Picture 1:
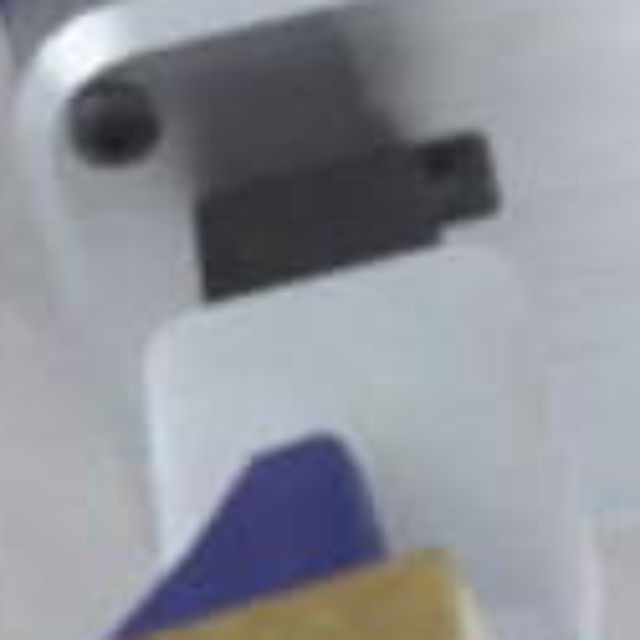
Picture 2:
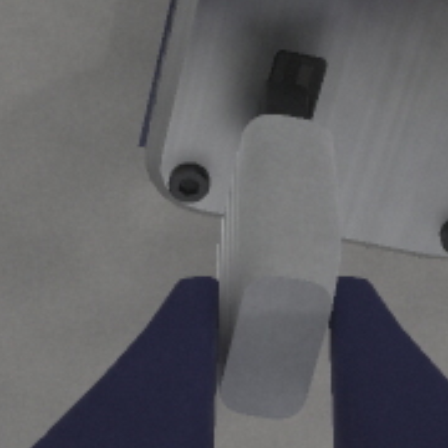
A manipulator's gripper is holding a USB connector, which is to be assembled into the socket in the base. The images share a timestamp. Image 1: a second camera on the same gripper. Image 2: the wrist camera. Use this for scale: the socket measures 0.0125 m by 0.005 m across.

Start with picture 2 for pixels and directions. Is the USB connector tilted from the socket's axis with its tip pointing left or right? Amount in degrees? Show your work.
Tip at (274, 129)
30 mm back along its center line: (274, 306)
If it were straight, that would be at (274, 306)
The difference has a component of 0.0 px left
At about 11.47 px/mm, that's 0.0 / 11.47 = 0.0 mm
Its tail end leans asin(0.0 / 30) = 0° that way
So: 0°
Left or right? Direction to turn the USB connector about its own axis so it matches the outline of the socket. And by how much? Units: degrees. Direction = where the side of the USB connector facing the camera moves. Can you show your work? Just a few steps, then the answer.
Across its tip, its midline runs from (254, 125) to (295, 132)
Matched to the socket, that would run from (254, 125) to (295, 133)
So it's rolled about 1° left
So: Right, 1°
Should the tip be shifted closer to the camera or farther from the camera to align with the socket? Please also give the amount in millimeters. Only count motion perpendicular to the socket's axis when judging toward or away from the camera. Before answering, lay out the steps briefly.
Picture 2: tip at (274, 129), socket at (288, 106)
Picture 1: tip at (312, 202), socket at (370, 200)
Let g be the gap along the axis, d the offset away from picture 2's camera, and s the offset to the right in picture 2
s ≈ -1.5 mm
In picture 2 it looks 2.4 mm out along the axis: 0.5 g + 0.87 d + 0.01 s = 2.4
In picture 1 it looks -3.0 mm across the axis (right is positive): -0.96 d + 0.26 s = -3.0
Solving: g = 0.1 mm, d = 2.7 mm
So: Closer, 2.7 mm
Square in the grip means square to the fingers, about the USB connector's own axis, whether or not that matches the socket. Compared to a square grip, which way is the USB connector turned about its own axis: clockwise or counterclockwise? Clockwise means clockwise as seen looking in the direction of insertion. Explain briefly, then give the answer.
Across its tip, its midline runs from (254, 125) to (295, 132)
Square in the fingers, that would run from (253, 129) to (295, 129)
So it's rolled about 12° clockwise
So: Clockwise
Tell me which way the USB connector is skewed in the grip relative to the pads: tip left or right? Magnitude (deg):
0°
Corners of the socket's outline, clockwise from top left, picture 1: (242, 189), (480, 133), (496, 210), (263, 265)
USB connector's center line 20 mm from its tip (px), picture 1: (359, 454)
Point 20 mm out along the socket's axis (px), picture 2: (290, 213)
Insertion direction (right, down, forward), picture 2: [0.00, -0.44, 0.90]
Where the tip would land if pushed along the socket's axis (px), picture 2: (274, 128)
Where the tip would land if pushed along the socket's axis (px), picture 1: (312, 200)
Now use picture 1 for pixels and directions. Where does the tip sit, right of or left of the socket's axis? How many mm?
Left, 3.0 mm
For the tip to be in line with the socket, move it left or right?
Right
